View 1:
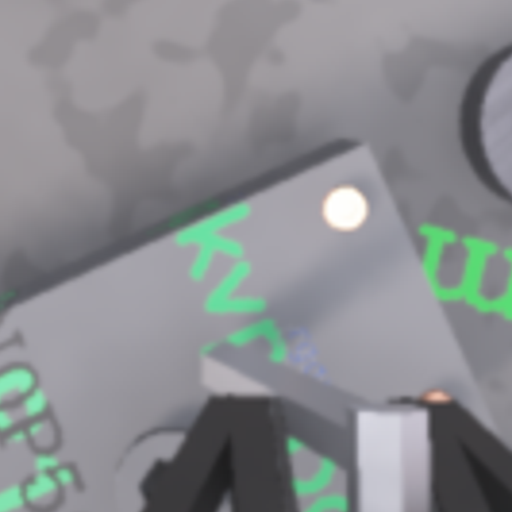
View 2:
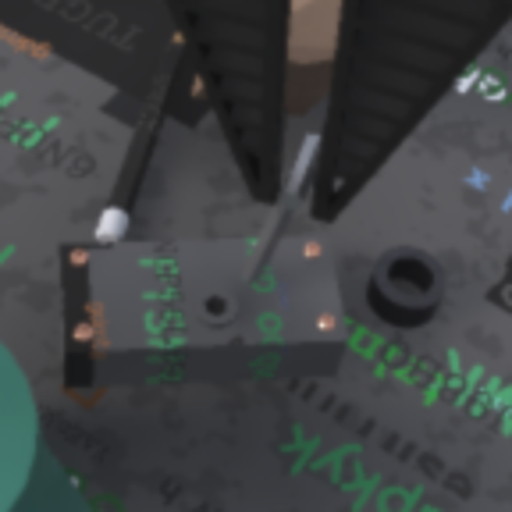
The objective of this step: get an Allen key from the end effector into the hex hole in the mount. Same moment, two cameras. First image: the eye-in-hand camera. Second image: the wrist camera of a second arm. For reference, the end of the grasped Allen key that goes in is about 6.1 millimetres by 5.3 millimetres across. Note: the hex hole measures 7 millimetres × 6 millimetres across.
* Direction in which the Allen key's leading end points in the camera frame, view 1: [-0.21, 0.21, 0.95]
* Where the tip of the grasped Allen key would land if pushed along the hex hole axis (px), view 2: (250, 276)

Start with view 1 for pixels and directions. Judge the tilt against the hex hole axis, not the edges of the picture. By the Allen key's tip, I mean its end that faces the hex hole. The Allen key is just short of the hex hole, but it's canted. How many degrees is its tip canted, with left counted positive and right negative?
+9°
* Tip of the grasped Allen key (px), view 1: (224, 367)
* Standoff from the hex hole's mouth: 0.06 cm
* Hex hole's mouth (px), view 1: (169, 488)

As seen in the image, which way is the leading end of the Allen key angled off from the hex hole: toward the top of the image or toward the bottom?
bottom

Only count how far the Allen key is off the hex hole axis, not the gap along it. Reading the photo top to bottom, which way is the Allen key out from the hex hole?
Toward the top
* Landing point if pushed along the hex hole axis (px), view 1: (223, 366)
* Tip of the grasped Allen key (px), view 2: (250, 275)
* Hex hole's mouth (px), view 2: (216, 305)
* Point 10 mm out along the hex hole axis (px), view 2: (220, 285)
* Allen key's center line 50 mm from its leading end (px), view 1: (370, 444)

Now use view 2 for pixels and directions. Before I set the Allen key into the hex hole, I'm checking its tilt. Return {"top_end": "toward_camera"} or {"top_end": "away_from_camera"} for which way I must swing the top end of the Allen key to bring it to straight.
{"top_end": "toward_camera"}

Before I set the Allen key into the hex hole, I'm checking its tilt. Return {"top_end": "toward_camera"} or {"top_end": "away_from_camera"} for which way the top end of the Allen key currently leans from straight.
{"top_end": "away_from_camera"}

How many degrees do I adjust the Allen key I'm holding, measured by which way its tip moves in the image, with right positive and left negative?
9°
